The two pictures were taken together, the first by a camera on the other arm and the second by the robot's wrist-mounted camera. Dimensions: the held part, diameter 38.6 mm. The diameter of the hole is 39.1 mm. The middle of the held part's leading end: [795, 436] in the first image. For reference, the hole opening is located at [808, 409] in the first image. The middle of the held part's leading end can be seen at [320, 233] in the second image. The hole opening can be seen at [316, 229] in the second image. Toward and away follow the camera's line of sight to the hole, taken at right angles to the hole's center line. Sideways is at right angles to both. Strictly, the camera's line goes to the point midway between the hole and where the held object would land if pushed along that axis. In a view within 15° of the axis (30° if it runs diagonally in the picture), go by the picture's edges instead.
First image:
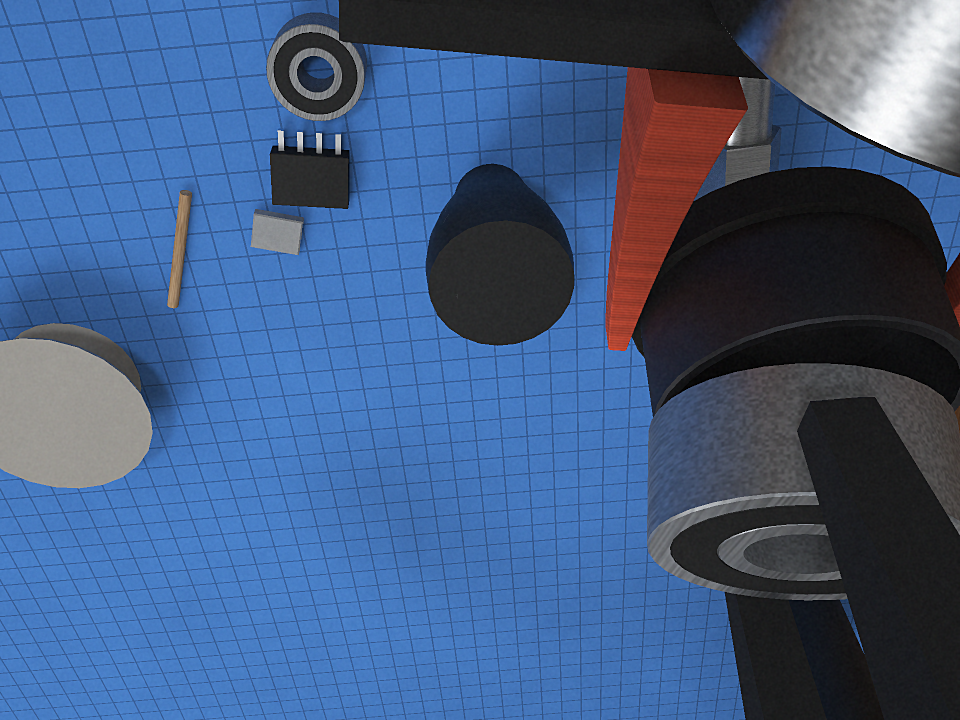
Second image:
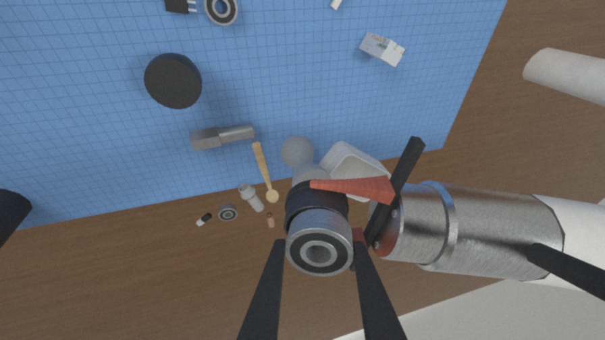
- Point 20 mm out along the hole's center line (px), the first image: [842, 545]
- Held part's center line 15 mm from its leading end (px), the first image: [803, 545]
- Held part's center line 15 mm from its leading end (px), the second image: [318, 252]
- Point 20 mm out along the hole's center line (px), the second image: [315, 257]
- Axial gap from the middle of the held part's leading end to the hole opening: 5.7 mm
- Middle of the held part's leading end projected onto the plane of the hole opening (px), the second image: [320, 226]
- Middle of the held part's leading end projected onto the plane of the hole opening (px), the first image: [787, 400]
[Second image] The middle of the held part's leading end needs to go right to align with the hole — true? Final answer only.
No
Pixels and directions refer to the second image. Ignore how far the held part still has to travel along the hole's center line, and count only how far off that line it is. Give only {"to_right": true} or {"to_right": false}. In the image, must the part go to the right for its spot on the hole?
{"to_right": false}
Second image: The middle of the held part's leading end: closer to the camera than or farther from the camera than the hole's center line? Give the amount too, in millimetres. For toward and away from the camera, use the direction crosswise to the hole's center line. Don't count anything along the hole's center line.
Closer, 3.5 mm
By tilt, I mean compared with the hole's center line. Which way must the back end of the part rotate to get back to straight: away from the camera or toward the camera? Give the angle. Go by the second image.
Away from the camera, 7°
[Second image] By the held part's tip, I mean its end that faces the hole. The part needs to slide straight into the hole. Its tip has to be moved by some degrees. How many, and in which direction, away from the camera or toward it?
7 degrees, toward the camera.
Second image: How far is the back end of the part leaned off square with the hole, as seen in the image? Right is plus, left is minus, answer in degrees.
-4°
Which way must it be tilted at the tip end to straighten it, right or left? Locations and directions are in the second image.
left
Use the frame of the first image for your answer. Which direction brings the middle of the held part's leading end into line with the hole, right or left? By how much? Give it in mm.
Right, 2.5 mm
